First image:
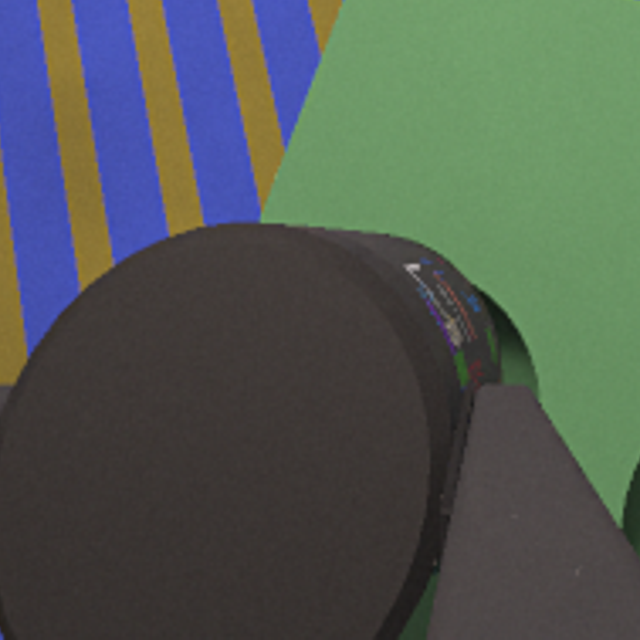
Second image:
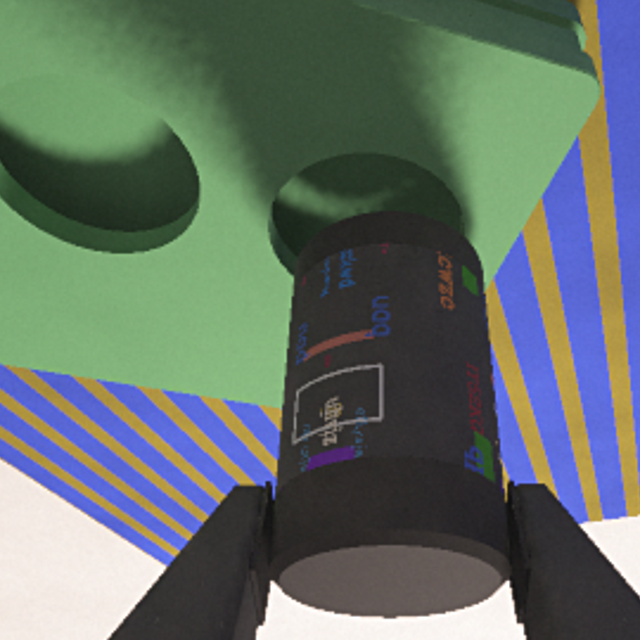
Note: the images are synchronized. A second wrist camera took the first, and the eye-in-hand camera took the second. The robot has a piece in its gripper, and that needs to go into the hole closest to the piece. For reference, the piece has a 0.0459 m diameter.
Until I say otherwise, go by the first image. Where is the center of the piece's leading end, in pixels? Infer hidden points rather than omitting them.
(364, 381)

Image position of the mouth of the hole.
(402, 416)

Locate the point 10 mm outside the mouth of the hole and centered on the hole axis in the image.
(392, 428)

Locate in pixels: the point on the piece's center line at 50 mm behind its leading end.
(287, 429)

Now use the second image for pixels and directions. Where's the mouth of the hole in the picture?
(366, 235)

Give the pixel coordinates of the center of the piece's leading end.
(388, 276)

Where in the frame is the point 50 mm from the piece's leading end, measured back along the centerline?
(389, 456)

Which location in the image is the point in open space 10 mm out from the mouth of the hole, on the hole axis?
(366, 265)

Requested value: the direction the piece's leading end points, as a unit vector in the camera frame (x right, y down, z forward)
[0.00, -0.85, 0.53]

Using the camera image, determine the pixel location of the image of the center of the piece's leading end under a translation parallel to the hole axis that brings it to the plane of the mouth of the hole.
(388, 254)

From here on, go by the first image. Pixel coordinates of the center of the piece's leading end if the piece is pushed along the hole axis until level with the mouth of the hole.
(373, 374)

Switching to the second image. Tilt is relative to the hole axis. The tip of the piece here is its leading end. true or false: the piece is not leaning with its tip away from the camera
true

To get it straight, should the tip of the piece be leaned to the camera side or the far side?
Lean it 2° to the far side.

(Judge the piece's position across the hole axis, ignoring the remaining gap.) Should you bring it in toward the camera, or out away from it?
In toward the camera

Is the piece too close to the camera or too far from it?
Too far

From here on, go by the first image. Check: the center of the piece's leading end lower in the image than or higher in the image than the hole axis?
Higher

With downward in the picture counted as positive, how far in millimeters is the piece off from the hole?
-6 mm
